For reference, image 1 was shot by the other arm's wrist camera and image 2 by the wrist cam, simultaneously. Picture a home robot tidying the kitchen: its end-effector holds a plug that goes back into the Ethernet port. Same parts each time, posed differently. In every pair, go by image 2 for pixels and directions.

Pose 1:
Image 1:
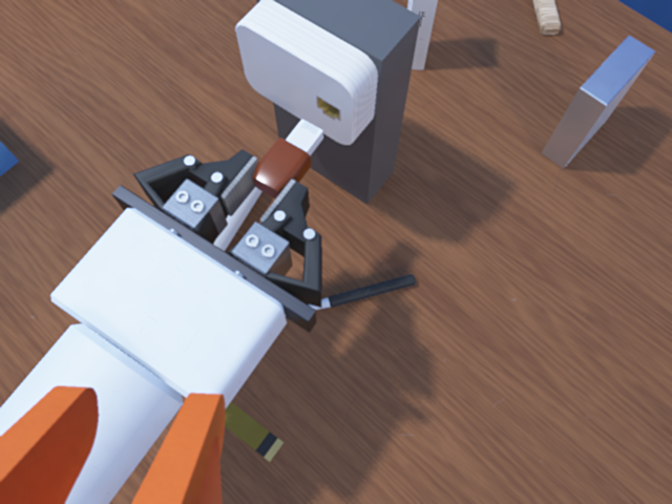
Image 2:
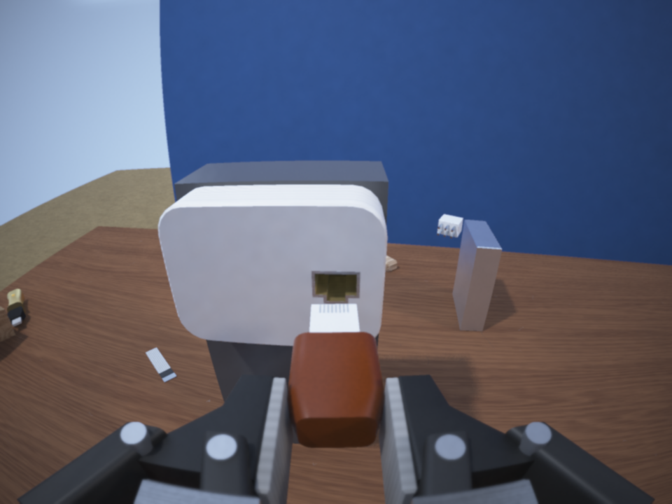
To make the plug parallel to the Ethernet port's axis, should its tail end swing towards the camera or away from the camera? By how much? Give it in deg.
away, 0.3°
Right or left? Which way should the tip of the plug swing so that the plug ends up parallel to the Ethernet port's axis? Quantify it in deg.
right, 3.6°
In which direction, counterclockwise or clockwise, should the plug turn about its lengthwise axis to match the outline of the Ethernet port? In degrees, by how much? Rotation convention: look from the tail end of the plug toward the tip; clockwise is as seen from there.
counterclockwise, 0.2°
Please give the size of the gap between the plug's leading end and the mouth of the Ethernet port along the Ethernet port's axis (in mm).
12 mm

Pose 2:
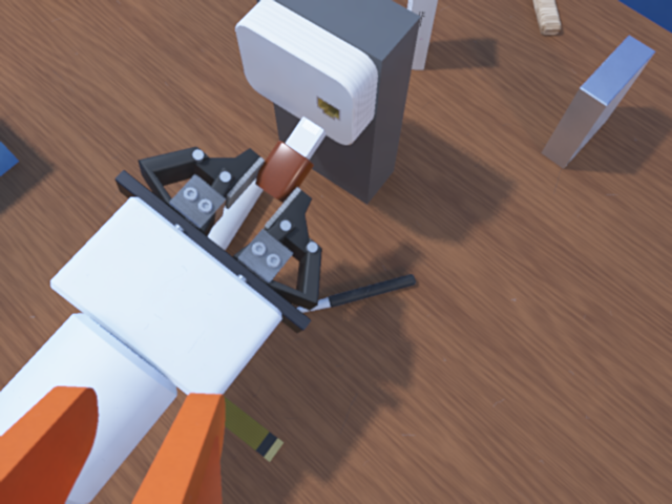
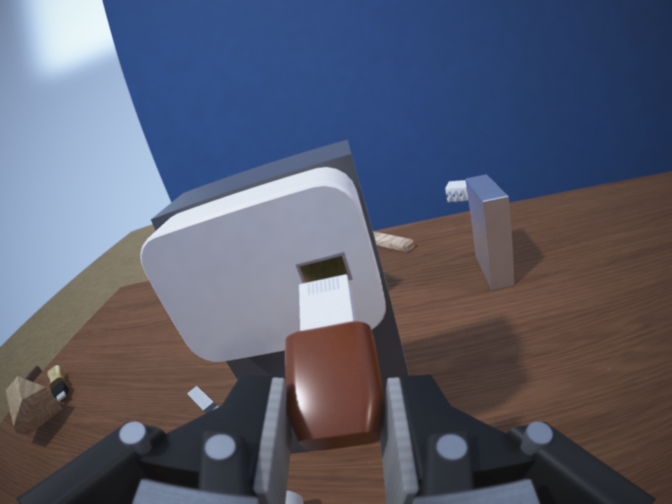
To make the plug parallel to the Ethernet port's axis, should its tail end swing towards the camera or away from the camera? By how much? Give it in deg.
towards, 19.2°
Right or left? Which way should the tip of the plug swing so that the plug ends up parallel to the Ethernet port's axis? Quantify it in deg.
right, 6.0°
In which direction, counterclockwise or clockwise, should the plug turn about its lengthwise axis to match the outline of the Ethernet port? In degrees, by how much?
counterclockwise, 2.5°
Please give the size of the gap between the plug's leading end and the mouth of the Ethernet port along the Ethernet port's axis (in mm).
13 mm

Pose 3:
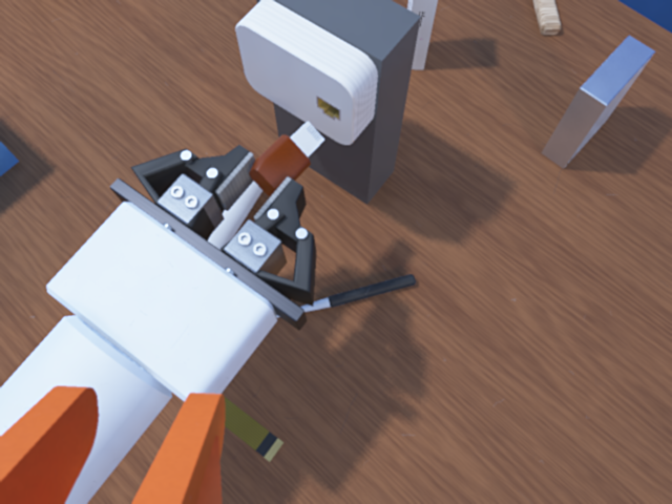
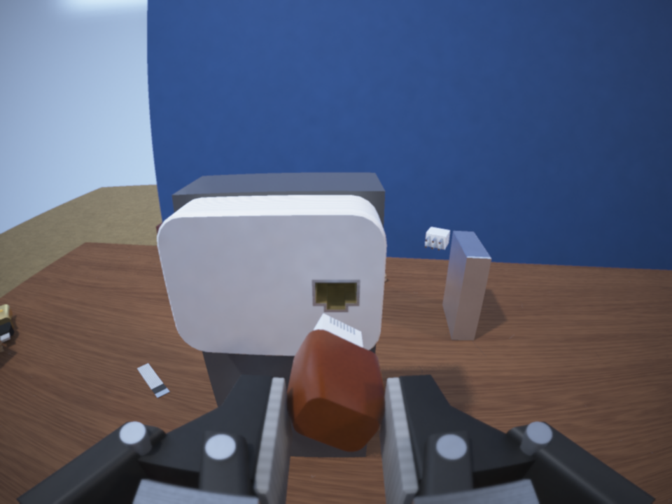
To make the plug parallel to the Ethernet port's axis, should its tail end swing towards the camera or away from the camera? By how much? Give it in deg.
away, 8.6°
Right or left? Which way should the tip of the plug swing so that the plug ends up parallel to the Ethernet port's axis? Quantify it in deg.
left, 0.1°
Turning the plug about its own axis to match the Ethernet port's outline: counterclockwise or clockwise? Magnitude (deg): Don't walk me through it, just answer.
counterclockwise, 28.6°
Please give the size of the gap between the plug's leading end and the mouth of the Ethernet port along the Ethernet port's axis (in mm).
12 mm

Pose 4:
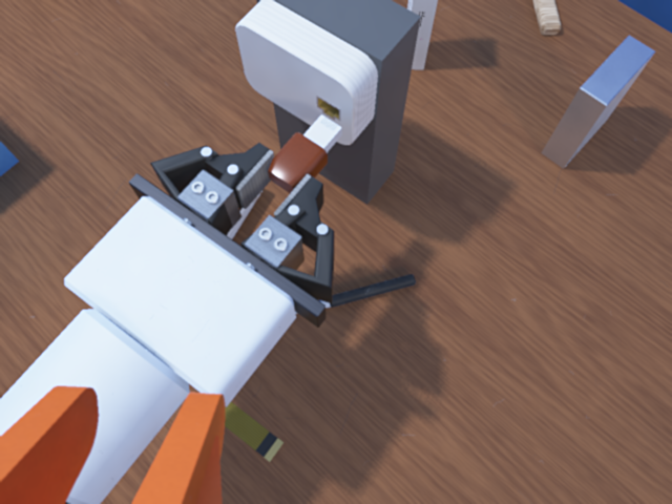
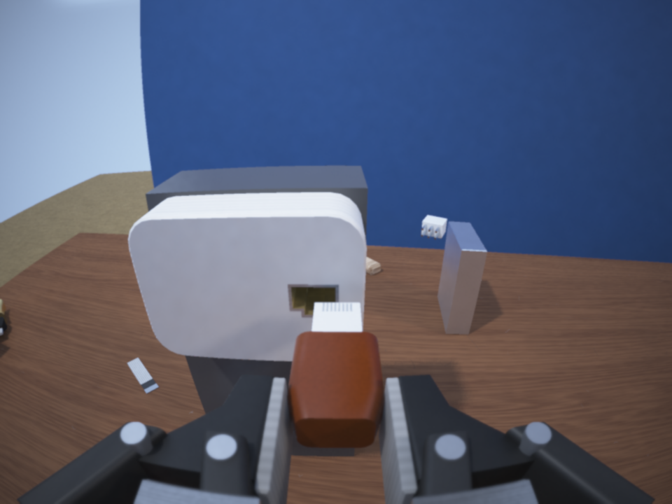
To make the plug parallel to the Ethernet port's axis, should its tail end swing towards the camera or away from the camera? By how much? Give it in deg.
towards, 1.1°
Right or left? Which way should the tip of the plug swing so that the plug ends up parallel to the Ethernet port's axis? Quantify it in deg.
left, 0.6°
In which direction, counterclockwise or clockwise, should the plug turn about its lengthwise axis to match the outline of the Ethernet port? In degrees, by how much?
0.0°
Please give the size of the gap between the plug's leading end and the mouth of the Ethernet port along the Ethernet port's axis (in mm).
6 mm

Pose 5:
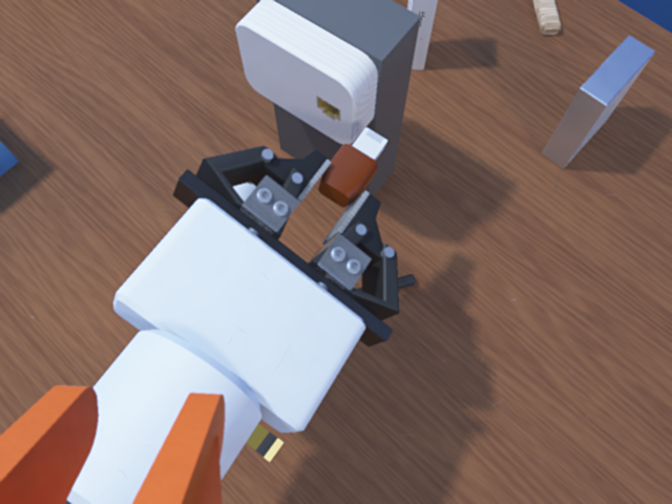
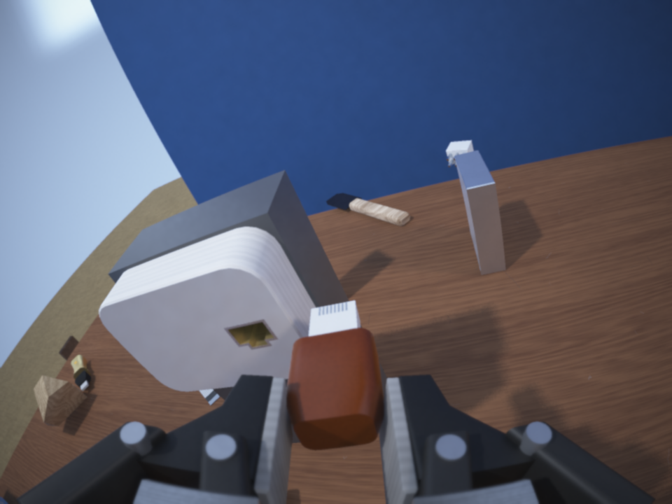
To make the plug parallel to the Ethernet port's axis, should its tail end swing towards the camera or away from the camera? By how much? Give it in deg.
away, 10.0°
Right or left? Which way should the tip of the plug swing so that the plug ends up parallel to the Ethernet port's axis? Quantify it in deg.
right, 0.1°
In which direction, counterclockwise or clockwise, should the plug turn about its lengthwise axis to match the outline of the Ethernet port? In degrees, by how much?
counterclockwise, 7.7°
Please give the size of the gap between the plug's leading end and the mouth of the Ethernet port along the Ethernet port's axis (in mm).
1 mm
